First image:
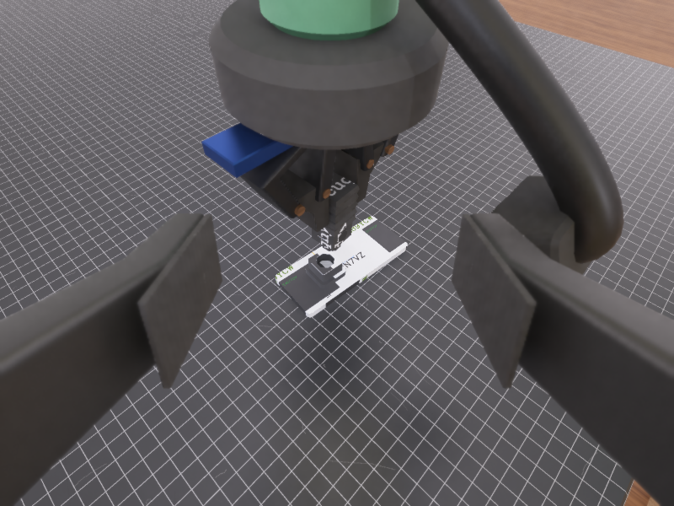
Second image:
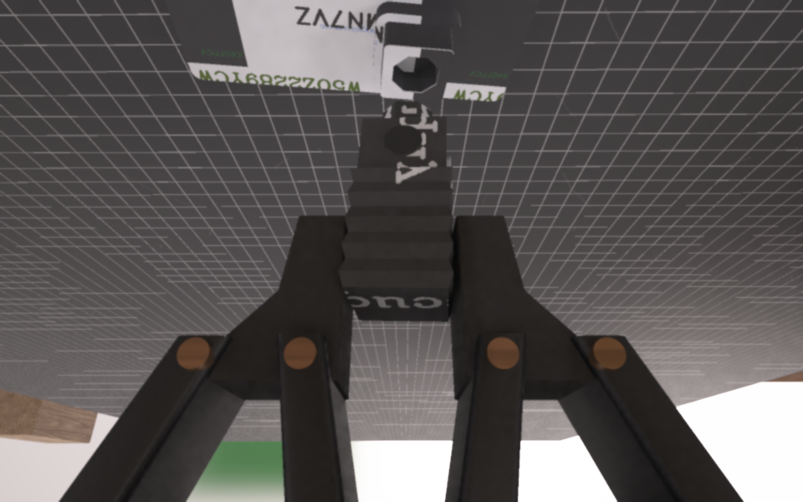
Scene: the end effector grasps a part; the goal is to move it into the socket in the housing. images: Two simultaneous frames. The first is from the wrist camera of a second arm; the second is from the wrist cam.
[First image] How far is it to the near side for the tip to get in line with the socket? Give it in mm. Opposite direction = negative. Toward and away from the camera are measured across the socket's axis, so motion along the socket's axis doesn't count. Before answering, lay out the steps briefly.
The first image: tip at [331, 244], socket at [325, 260]
The second image: tip at [408, 117], socket at [415, 75]
Let g be the gap along the axis, d the offset away from the first image's camera, and s the offset to the right in the first image
s ≈ 3.5 mm
In the first image it looks 8.8 mm out along the axis: 0.62 g + 0.78 d - 0.01 s = 8.8
In the second image it looks -1.6 mm across the axis (right is positive): -0.73 d - 0.69 s = -1.6
Solving: g = 15.7 mm, d = -1.1 mm
Answer: -1.1
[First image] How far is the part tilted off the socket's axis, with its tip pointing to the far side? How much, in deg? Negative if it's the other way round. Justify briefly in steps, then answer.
If it were straight, the part would be seen about 41° from end-on
It's seen about 42° from end-on
Its tail end leans 42 - 41 = 1° to the far side, so its tip points to the near side
Answer: -1
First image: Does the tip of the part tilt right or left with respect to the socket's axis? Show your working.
Tip at [331, 244]
30 mm back along its center line: [333, 204]
If it were straight, that would be at [331, 205]
The difference has a component of 2.1 px right
At about 2.0 px/mm, that's 2.1 / 2.0 = 1.0 mm
Its tail end leans asin(1.0 / 30) = 2° that way, so its tip points left
Answer: left
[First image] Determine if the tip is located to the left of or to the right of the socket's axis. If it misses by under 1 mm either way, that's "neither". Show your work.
Tip at [331, 244], socket at [325, 260]
Gap along the axis ≈ 15.3 mm
Pushed straight in, it lands at [331, 261]
Its miss has a component of 5.9 px right
Scale that way ≈ 1.7 px/mm
Offset = 5.9 / 1.7 = 3.5 mm
Answer: right
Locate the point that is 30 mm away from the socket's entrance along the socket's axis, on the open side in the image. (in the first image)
[324, 225]
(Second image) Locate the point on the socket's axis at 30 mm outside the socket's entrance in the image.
[417, 185]
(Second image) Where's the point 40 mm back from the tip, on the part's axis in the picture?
[399, 297]
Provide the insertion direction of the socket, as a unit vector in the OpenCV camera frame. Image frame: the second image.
[0.00, -0.90, 0.44]
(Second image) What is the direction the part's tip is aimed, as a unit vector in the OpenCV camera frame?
[0.04, -0.89, 0.45]
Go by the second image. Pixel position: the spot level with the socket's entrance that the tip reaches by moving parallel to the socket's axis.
[407, 64]
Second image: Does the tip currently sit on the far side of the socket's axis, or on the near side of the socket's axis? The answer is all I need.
near side
